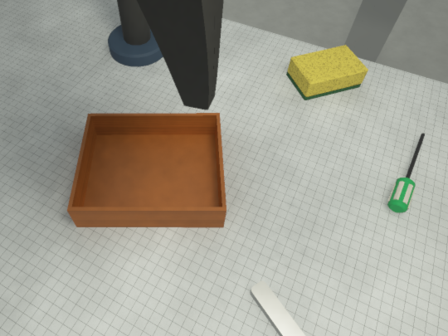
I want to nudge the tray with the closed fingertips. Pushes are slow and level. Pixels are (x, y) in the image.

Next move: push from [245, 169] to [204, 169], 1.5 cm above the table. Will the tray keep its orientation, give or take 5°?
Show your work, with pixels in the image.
In the image, it goes mostly left.
The center of mass is at [152, 170].
The push's line passes through the center of mass.
Pushing left, through the center of mass, slides it with almost no turn.
Answer: Yes.
